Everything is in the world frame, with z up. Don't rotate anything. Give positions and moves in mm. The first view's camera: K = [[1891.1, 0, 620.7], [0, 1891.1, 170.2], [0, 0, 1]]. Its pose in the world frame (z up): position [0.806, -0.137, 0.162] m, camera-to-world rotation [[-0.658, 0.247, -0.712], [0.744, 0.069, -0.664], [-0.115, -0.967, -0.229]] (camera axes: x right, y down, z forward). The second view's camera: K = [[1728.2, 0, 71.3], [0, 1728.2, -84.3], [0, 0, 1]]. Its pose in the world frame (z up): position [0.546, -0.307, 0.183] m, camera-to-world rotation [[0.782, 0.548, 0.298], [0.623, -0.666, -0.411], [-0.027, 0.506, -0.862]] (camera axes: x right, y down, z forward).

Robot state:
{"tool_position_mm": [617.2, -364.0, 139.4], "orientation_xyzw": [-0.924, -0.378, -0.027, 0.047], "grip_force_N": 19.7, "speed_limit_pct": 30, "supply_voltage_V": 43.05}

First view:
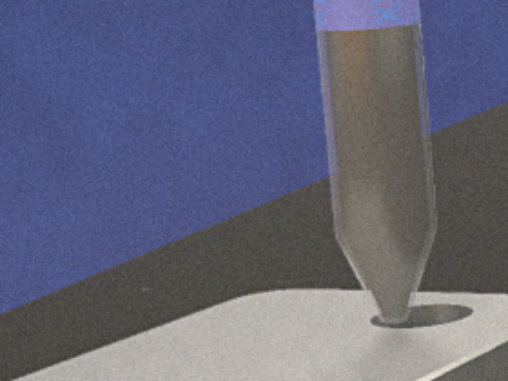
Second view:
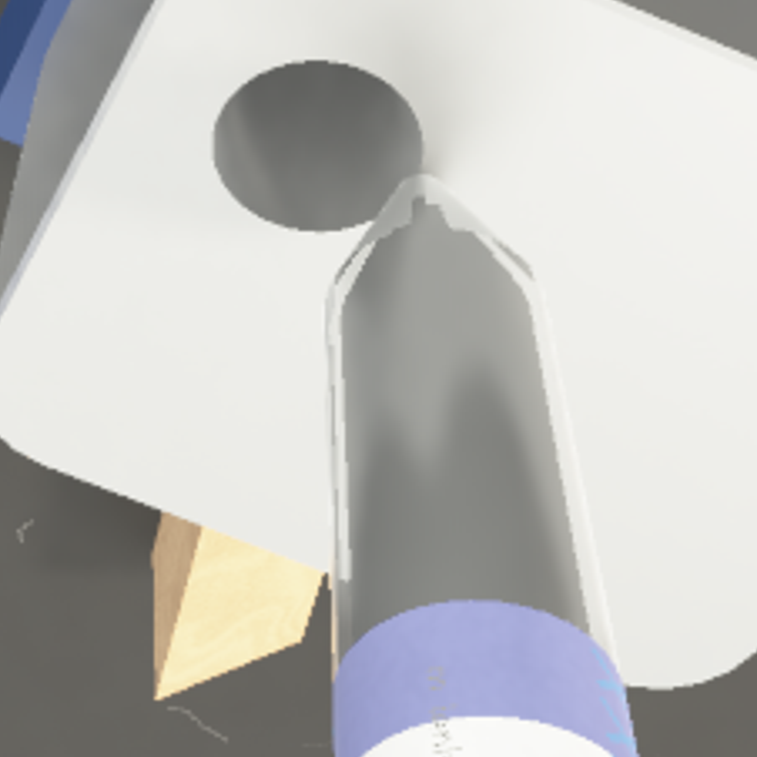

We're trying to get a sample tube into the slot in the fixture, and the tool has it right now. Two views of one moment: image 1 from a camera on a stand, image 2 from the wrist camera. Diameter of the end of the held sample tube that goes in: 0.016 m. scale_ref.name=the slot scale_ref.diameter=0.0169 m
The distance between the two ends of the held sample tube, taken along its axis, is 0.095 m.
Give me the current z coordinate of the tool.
139.4
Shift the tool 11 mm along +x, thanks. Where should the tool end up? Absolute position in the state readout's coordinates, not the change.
[628.2, -364.0, 139.4]
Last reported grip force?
19.7 N
